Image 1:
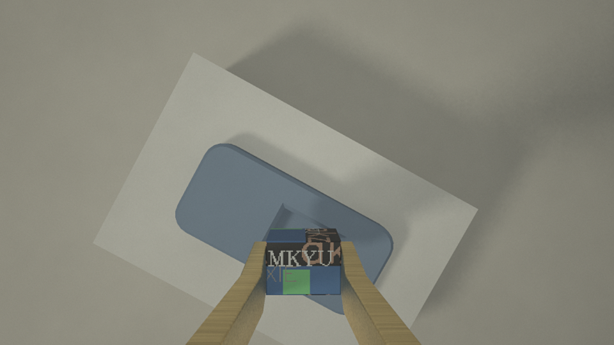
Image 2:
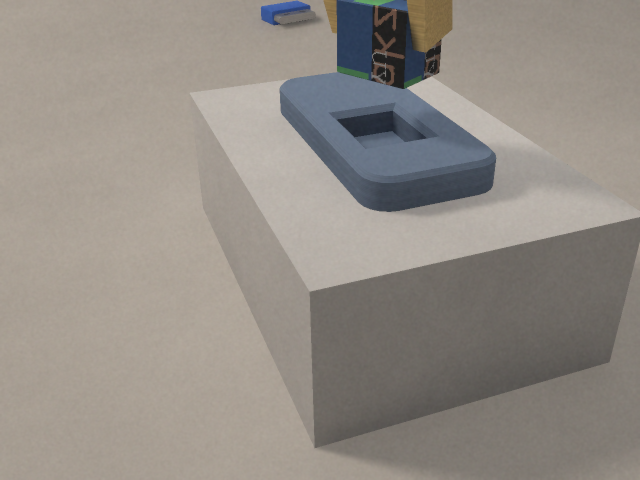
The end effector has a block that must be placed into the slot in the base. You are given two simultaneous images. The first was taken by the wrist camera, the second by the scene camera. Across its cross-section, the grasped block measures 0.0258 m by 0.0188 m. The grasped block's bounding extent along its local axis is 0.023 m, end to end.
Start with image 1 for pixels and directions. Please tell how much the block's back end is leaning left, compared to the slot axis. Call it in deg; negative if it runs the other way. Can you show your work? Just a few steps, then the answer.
Leading end at [303, 251]
20 mm back along its center line: [303, 266]
If it were straight, that would be at [303, 266]
The difference has a component of 0.0 px left
At about 2.87 px/mm, that's 0.0 / 2.87 = 0.0 mm
Its back end leans asin(0.0 / 20) = 0° that way
Answer: 0

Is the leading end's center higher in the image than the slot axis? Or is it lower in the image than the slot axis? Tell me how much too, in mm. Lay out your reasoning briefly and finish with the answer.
Leading end at [303, 251], slot at [301, 244]
Gap along the axis ≈ 16.8 mm
Pushed straight in, it lands at [303, 241]
Its miss has a component of 3.0 px toward the top of the picture
Scale that way ≈ 2.25 px/mm
Offset = 3.0 / 2.25 = 1.3 mm
Answer: higher, 1.3 mm

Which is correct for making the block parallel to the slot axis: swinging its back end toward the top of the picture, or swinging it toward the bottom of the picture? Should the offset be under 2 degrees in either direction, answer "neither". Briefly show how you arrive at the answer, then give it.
Leading end at [303, 251]
20 mm back along its center line: [303, 266]
If it were straight, that would be at [303, 266]
The difference has a component of 0.0 px toward the bottom of the picture
At about 2.83 px/mm, that's 0.0 / 2.83 = 0.0 mm
Its back end leans asin(0.0 / 20) = 0° that way
Answer: neither

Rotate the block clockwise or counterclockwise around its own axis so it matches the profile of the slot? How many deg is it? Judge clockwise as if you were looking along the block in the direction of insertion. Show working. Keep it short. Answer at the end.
Across its leading end, its midline runs from [270, 251] to [335, 251]
Matched to the slot, that would run from [274, 236] to [331, 266]
So it's rolled about 29° counterclockwise
Answer: clockwise, 29 degrees

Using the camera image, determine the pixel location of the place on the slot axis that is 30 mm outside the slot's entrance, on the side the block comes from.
[301, 264]

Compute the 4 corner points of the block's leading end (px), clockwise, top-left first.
[270, 228], [335, 228], [335, 274], [270, 274]

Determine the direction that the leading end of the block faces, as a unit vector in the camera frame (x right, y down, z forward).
[0.00, -0.05, 1.00]

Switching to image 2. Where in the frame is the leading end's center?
[387, 73]

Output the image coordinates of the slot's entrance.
[381, 124]

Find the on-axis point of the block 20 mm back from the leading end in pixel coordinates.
[389, 7]

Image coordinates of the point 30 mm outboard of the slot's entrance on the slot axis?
[384, 31]

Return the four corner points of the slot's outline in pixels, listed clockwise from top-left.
[336, 113], [393, 105], [430, 134], [369, 145]

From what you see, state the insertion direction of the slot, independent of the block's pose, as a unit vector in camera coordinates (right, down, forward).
[0.02, 0.85, 0.52]

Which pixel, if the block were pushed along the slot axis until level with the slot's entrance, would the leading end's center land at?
[386, 123]
